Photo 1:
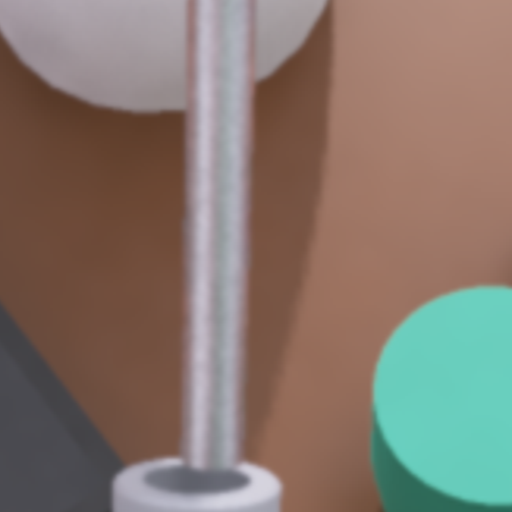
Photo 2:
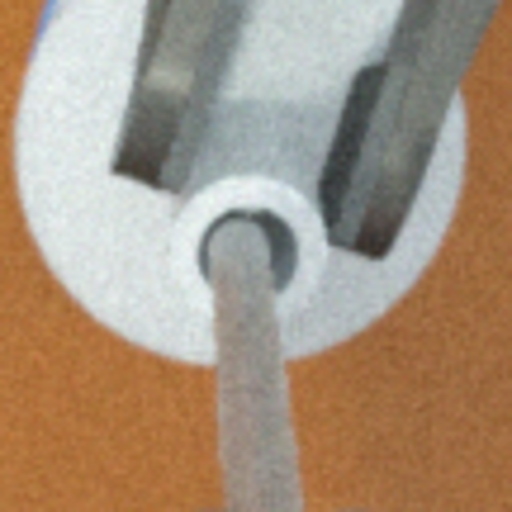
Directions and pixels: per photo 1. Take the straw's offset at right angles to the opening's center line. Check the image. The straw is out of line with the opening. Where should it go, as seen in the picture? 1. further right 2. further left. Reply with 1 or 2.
2

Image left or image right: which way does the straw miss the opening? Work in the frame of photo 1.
Image right

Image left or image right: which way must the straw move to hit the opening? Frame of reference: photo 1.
Image left

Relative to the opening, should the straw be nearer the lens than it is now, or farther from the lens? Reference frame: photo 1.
Farther
